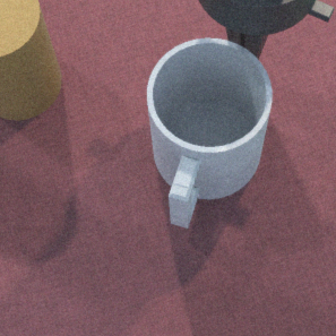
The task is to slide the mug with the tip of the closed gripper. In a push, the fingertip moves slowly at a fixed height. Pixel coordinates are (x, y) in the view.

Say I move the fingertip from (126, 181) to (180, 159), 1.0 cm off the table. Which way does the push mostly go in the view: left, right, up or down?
right

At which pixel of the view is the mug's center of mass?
(205, 134)

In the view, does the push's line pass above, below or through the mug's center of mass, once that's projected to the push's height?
Through it

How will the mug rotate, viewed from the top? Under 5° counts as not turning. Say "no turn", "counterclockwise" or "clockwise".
no turn
